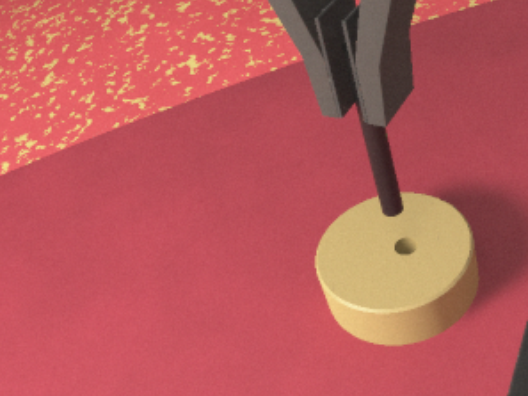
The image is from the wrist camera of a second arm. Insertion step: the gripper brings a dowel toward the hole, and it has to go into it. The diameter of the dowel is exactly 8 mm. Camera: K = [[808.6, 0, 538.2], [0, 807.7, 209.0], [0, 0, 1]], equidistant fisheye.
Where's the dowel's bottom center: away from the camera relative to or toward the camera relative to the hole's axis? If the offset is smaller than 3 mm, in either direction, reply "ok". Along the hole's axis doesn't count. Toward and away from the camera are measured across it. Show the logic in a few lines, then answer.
Bottom at (392, 208), hole at (406, 246)
Gap along the axis ≈ 36.8 mm
Pushed straight in, it lands at (408, 274)
Its miss has a component of 28.0 px toward the camera
Scale that way ≈ 1.84 px/mm
Offset = 28.0 / 1.84 = 15.2 mm
So: Toward
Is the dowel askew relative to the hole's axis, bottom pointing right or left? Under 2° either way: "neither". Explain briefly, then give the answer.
Bottom at (392, 208)
30 mm back along its center line: (377, 146)
If it were straight, that would be at (378, 146)
The difference has a component of 0.2 px left
At about 2.95 px/mm, that's 0.2 / 2.95 = 0.1 mm
Its tail end leans asin(0.1 / 30) = 0° that way
So: neither
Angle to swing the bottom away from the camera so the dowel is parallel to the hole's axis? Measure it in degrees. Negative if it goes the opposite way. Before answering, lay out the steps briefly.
If it were straight, the dowel would be seen about 46° from end-on
It's seen about 46° from end-on
Its tail end leans 46 - 46 = 0°
So: 0
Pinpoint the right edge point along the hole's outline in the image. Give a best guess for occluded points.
(417, 243)
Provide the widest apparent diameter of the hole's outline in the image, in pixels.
24 px
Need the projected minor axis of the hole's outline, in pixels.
17 px
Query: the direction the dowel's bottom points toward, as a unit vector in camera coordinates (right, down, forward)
[0.04, 0.70, 0.71]
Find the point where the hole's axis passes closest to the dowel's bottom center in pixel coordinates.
(390, 180)
